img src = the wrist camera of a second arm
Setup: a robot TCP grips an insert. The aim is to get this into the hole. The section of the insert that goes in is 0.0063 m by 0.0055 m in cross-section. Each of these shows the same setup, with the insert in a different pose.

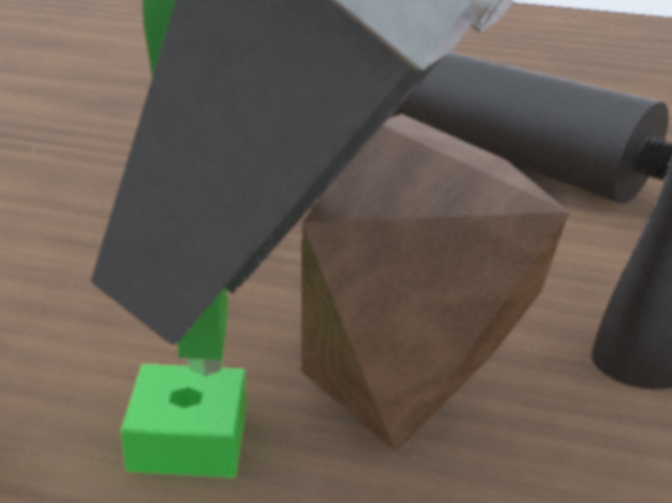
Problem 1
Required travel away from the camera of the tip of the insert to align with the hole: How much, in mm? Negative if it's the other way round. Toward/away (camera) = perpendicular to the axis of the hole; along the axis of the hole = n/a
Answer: +5.0
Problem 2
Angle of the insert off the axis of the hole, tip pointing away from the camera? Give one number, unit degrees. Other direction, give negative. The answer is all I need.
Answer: +10
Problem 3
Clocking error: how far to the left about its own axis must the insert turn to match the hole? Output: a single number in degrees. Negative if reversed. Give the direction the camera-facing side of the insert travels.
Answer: +1

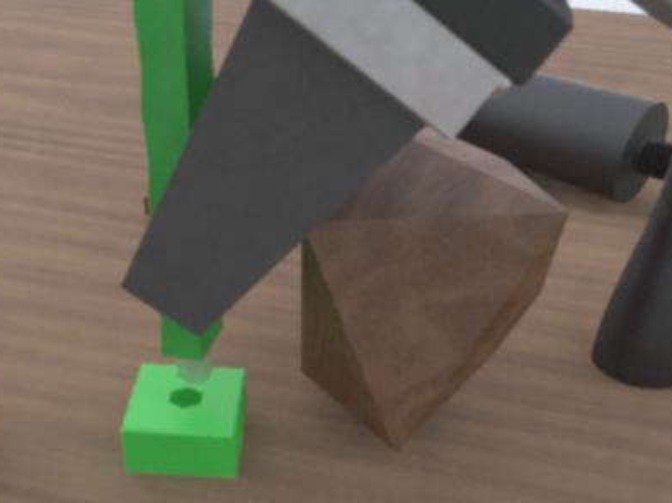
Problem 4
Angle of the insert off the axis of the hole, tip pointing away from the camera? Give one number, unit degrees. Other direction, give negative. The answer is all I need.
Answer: -2
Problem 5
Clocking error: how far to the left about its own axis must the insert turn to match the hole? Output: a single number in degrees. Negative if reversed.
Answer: -11

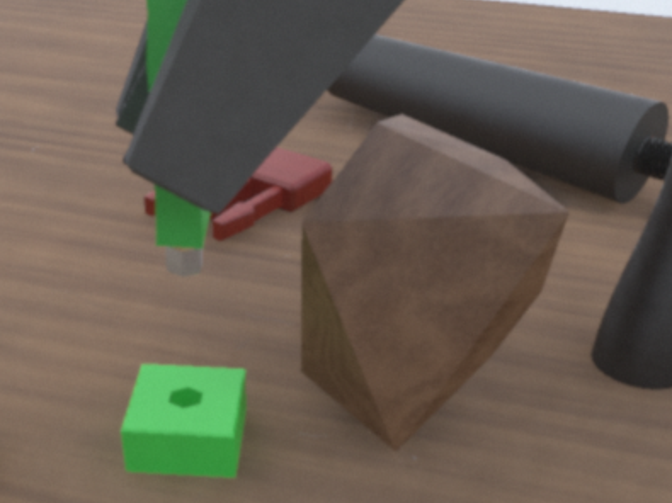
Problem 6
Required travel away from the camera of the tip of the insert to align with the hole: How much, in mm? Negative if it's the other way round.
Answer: +1.3
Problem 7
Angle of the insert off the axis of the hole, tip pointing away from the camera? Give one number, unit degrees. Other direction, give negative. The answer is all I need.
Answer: +3
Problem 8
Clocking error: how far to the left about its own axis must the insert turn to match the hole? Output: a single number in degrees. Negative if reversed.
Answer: +1

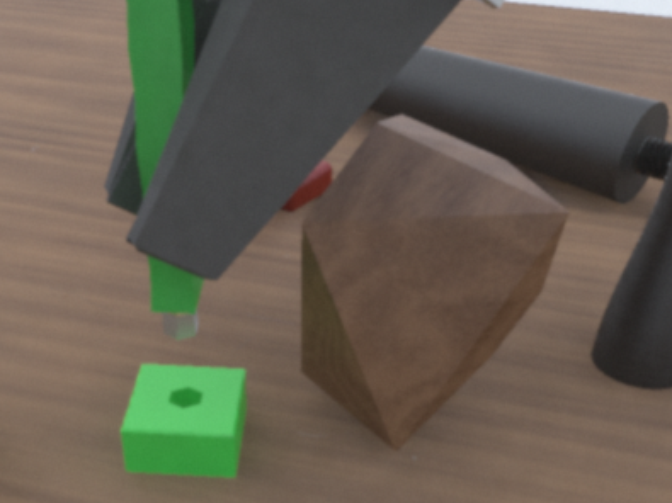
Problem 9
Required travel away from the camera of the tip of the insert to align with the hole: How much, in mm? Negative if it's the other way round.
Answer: -0.1
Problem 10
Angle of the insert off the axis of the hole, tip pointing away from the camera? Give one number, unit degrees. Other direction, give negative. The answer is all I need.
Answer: 0
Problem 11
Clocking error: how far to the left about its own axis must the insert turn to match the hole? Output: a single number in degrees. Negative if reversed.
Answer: 0

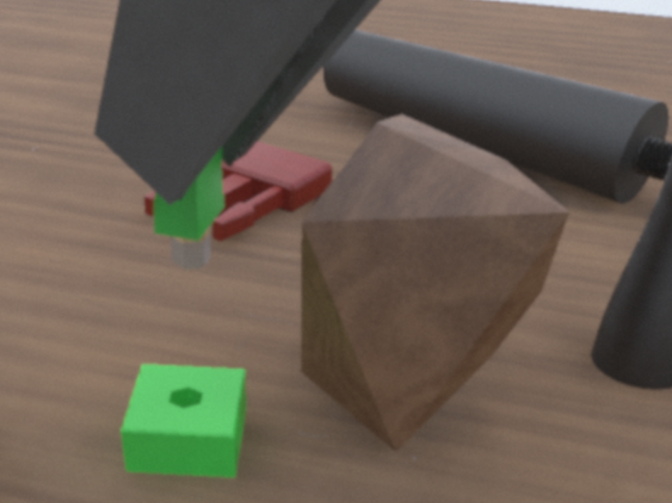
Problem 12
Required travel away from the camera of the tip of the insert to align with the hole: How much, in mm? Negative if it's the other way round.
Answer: +0.5
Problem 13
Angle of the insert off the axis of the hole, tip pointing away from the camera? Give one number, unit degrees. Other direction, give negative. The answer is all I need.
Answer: +1
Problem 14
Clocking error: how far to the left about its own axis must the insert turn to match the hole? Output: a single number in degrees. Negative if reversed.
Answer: -12

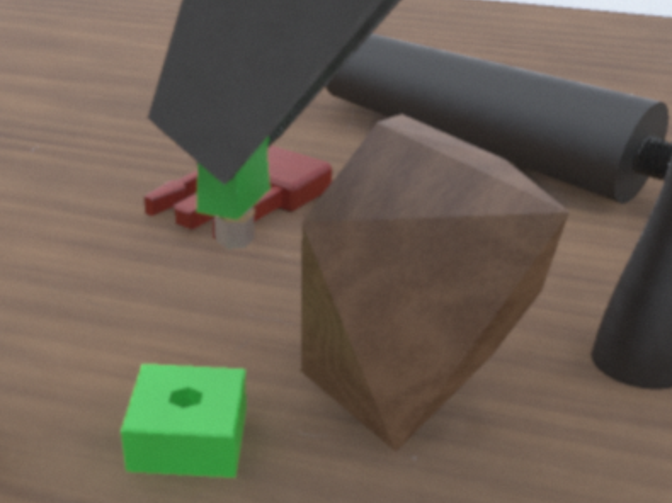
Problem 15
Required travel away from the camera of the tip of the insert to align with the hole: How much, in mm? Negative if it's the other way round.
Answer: -5.1
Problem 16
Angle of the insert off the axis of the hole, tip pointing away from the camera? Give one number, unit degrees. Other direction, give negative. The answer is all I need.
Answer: 0
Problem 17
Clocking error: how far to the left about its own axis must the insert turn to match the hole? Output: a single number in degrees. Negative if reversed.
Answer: -20

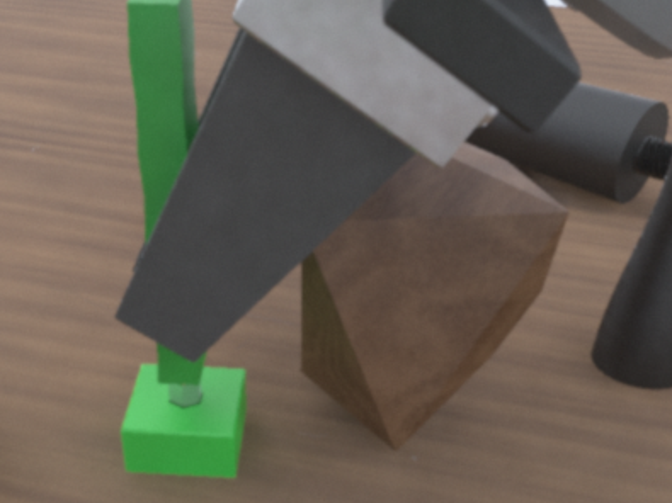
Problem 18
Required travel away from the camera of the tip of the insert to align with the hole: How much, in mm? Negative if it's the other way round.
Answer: 0.0
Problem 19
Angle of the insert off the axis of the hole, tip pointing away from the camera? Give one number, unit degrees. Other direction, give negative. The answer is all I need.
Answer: 0
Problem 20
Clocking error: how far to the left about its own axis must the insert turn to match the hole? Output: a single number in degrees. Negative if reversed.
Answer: 0

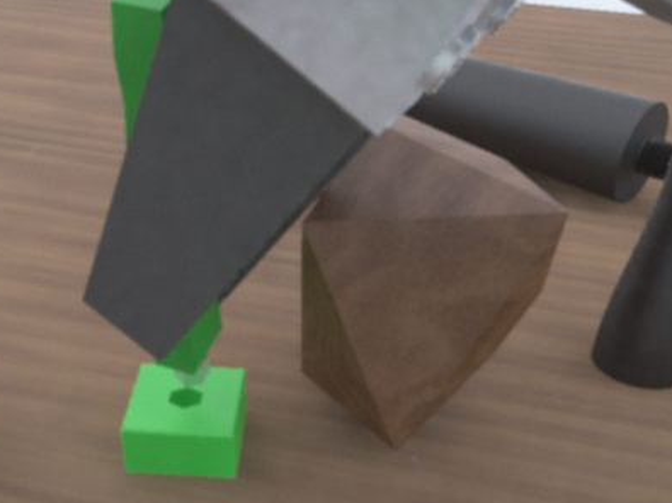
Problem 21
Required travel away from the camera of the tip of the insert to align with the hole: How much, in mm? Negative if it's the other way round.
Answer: +0.7
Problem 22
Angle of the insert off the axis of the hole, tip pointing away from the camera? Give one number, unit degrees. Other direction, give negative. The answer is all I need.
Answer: +11
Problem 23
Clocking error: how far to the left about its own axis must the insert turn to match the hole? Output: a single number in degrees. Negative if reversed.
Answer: -16
